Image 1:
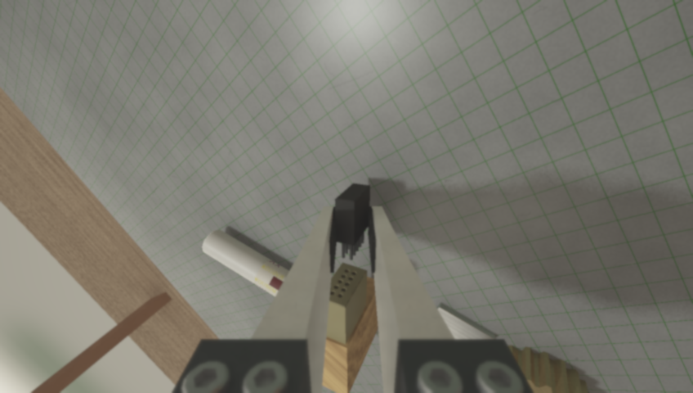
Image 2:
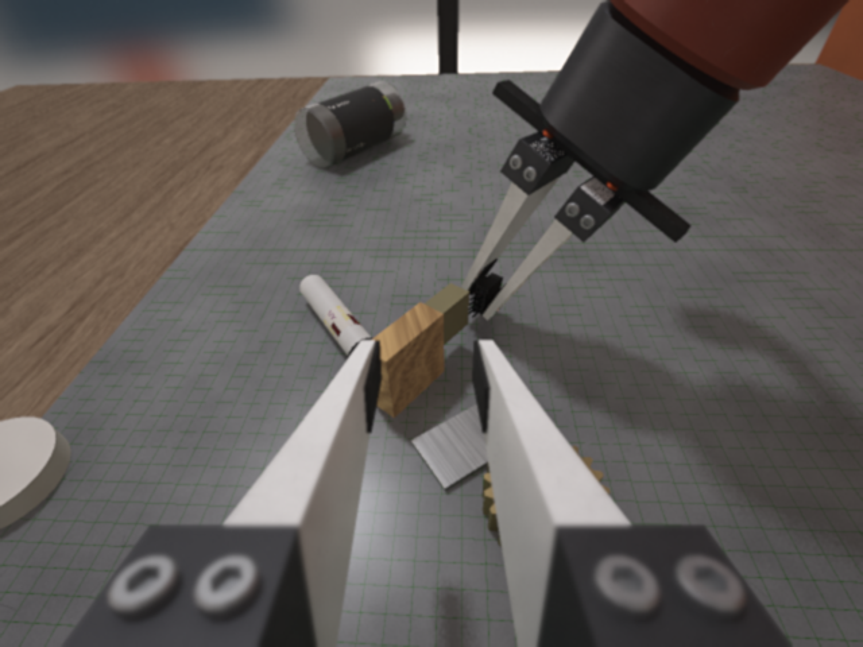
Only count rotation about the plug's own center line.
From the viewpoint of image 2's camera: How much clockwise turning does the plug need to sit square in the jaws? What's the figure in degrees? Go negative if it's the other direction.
+22
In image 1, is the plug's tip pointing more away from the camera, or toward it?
away
